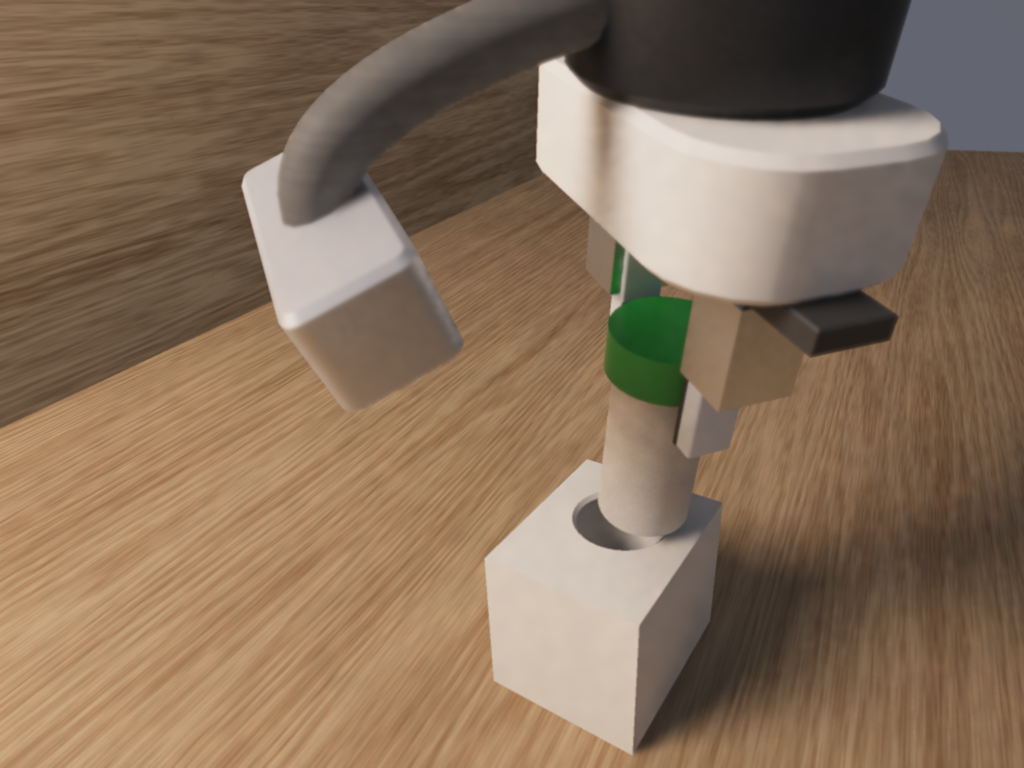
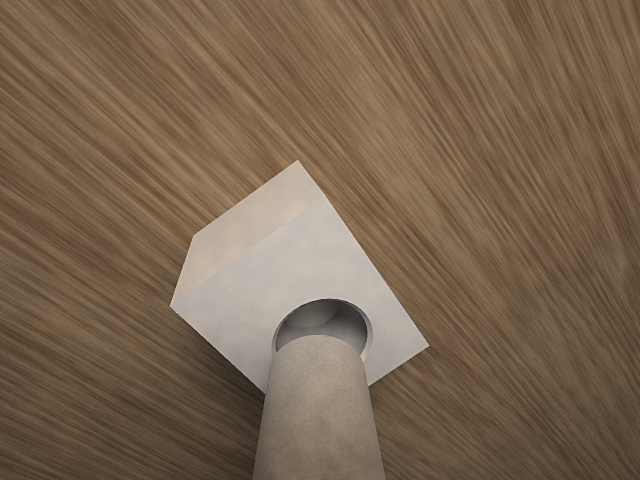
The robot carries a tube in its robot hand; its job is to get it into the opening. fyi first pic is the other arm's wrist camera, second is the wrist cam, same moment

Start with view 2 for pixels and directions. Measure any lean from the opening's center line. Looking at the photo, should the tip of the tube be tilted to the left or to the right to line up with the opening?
To the left.

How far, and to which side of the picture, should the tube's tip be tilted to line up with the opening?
9° to the left

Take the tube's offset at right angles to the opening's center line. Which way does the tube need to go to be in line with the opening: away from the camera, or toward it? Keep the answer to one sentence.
It needs to go toward the camera.

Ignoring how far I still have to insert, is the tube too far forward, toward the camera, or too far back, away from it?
It's too far back.

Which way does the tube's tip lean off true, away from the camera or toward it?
Away

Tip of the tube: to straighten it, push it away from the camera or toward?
Toward

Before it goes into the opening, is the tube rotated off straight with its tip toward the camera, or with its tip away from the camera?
It's rotated with its tip away from the camera.

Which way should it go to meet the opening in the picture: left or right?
Right

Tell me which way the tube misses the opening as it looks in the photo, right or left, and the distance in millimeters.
Left, 4.1 millimeters

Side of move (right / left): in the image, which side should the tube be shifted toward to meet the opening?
Right
